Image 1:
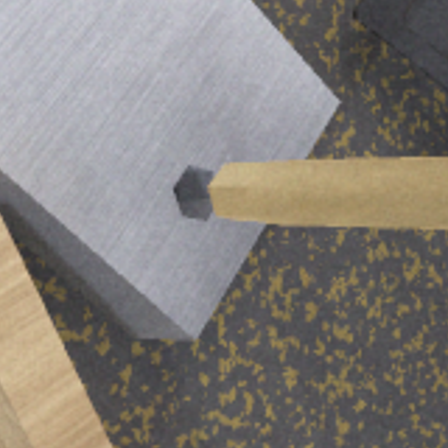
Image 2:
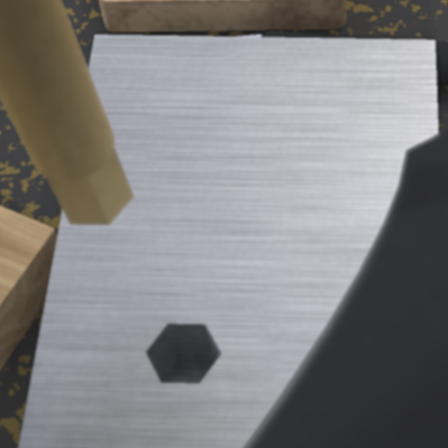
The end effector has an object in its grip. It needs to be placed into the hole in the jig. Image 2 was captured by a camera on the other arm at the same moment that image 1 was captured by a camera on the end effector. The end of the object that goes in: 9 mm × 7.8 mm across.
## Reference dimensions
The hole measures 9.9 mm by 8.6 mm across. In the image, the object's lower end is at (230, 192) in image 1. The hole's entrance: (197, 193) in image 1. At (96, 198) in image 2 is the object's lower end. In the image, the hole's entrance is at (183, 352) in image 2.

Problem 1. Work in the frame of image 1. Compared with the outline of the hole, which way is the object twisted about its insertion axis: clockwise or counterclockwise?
It's twisted clockwise.
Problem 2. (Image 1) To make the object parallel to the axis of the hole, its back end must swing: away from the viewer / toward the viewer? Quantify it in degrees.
2° away
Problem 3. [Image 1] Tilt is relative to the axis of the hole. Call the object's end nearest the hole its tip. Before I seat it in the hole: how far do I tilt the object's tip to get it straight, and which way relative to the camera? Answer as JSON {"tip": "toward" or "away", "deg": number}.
{"tip": "toward", "deg": 2}
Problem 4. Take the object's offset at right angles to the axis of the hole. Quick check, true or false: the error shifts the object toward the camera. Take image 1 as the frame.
True
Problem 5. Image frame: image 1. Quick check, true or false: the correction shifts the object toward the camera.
False
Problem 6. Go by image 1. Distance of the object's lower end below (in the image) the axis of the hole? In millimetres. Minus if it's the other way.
0.3
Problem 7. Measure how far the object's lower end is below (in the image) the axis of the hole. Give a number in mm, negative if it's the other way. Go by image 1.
0.3
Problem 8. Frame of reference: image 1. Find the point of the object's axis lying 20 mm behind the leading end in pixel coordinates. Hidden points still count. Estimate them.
(318, 192)
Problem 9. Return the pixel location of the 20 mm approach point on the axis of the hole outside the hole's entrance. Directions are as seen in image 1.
(276, 186)
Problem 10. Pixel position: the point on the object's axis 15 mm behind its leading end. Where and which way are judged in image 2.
(60, 117)
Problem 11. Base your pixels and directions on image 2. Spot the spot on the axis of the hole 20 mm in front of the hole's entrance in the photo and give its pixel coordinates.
(162, 275)
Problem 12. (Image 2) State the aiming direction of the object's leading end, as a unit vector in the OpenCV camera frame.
[0.07, 0.51, 0.86]
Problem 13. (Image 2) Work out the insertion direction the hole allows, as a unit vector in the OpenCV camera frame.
[0.01, 0.52, 0.86]
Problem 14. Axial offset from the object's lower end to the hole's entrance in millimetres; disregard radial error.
23.2 mm
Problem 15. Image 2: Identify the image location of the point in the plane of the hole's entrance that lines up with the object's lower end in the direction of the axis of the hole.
(129, 296)
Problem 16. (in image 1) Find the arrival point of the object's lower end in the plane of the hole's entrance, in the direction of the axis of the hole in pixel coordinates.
(138, 200)
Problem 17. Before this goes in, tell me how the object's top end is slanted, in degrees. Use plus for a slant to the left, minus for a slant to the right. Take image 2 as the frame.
+4°
